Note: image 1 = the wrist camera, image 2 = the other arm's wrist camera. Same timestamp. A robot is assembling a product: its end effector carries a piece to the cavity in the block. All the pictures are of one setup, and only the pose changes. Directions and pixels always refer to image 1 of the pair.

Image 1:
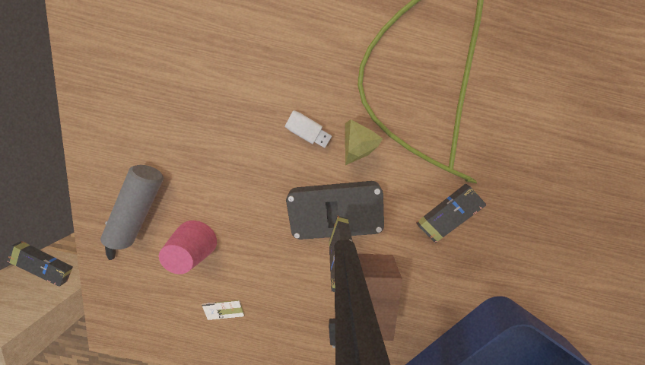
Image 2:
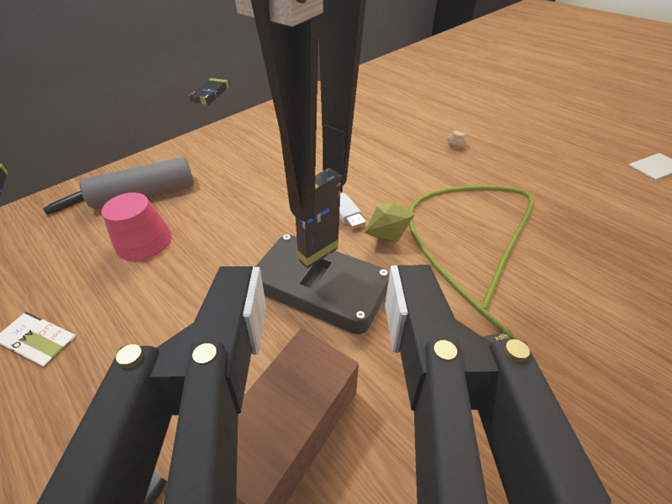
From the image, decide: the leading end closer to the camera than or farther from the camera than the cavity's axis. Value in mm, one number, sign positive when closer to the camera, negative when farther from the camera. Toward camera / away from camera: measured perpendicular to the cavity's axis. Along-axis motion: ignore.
-2.5
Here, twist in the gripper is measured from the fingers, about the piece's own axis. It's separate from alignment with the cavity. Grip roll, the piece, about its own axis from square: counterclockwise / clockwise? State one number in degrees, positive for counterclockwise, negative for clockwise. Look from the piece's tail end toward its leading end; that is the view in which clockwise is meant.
-17
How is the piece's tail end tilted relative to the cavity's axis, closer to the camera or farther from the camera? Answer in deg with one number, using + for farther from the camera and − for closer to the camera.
0

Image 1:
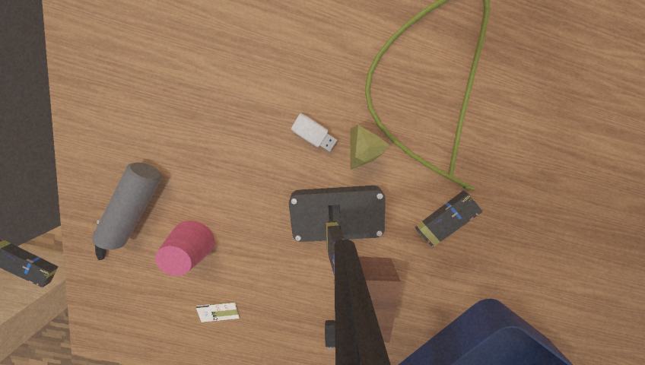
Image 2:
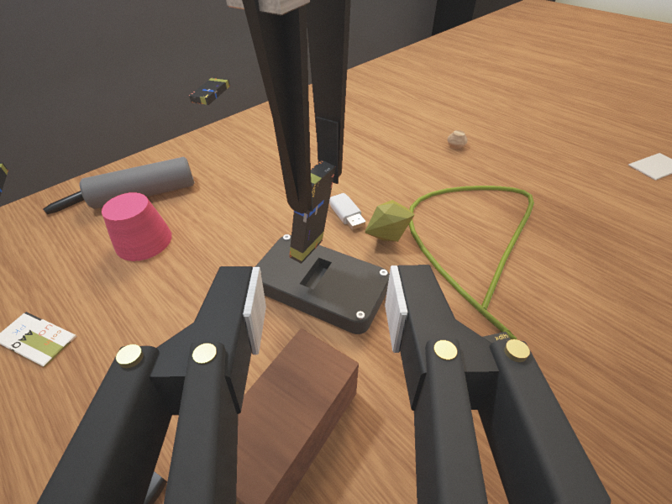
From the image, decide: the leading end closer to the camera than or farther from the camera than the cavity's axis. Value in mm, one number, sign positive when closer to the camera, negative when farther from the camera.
-3.1
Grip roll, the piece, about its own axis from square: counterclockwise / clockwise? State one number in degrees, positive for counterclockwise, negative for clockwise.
0
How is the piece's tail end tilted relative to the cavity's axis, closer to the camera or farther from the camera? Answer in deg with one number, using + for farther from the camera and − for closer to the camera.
-5
